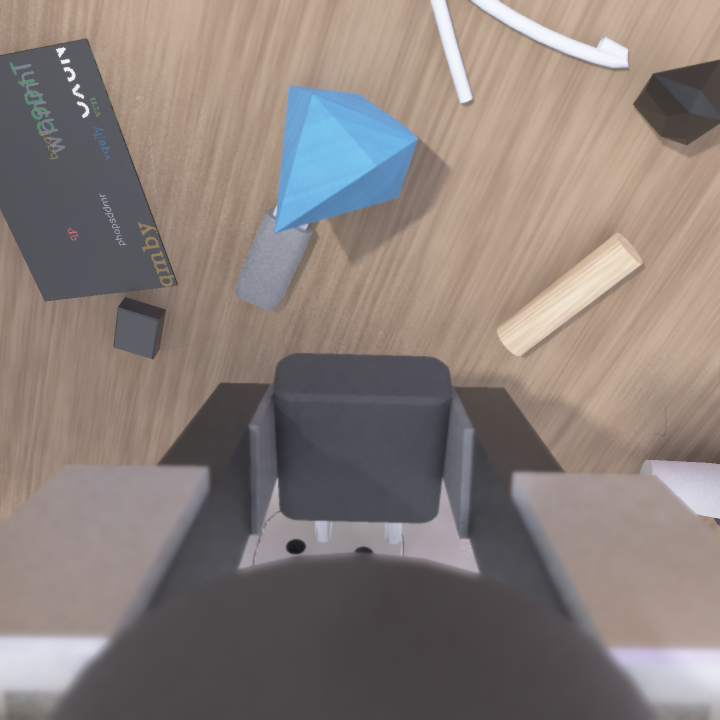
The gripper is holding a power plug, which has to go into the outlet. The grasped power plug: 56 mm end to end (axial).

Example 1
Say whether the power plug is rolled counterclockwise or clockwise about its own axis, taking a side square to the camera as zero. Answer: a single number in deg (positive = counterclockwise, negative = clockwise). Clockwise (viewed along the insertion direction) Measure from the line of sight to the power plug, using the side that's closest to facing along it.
1
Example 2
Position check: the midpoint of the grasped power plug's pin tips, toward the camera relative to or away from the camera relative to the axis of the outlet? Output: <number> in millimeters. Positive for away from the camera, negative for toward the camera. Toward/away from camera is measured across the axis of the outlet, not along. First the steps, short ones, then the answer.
Leading end at (358, 538), outlet at (329, 550)
Gap along the axis ≈ 5.4 mm
Pushed straight in, it lands at (357, 551)
Its miss has a component of 1.0 px toward the camera
Scale that way ≈ 2.81 px/mm
Offset = 1.0 / 2.81 = 0.4 mm
Answer: -0.4
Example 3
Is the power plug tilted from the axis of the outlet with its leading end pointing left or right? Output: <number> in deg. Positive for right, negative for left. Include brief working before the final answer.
Leading end at (358, 538)
50 mm back along its center line: (362, 393)
If it were straight, that would be at (362, 393)
The difference has a component of 0.0 px right
At about 4.24 px/mm, that's 0.0 / 4.24 = 0.0 mm
Its back end leans asin(0.0 / 50) = 0° that way
Answer: 0
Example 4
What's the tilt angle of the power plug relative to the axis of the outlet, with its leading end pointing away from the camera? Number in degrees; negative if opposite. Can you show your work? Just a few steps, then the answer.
Leading end at (358, 538)
50 mm back along its center line: (362, 393)
If it were straight, that would be at (362, 393)
The difference has a component of 0.0 px toward the camera
At about 2.6 px/mm, that's 0.0 / 2.6 = 0.0 mm
Its back end leans asin(0.0 / 50) = 0° that way
Answer: 0
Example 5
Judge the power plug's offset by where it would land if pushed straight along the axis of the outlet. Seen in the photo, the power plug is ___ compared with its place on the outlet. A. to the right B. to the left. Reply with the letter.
A
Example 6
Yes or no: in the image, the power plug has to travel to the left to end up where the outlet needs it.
Yes
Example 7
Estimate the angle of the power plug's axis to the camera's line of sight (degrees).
42°
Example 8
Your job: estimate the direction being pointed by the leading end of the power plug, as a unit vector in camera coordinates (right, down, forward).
[-0.02, 0.82, 0.58]
